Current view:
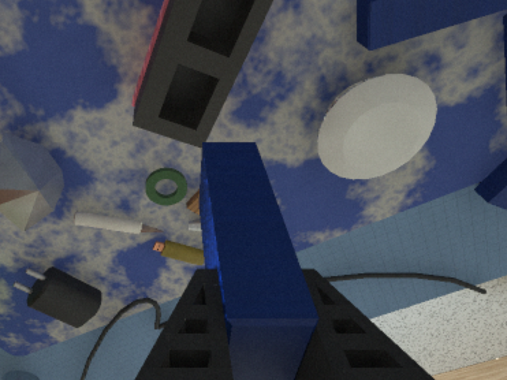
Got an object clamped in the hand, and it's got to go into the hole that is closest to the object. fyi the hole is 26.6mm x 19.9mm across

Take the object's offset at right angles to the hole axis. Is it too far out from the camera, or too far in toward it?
Too far in toward the camera, 6.1 mm.
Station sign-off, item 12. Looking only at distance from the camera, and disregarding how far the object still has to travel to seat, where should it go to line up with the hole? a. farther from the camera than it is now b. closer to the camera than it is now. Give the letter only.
a
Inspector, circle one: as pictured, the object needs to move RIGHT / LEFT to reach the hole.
Left
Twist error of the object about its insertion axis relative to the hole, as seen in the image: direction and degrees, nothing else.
counterclockwise 20.6°
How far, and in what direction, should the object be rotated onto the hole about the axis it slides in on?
20.6 degrees clockwise
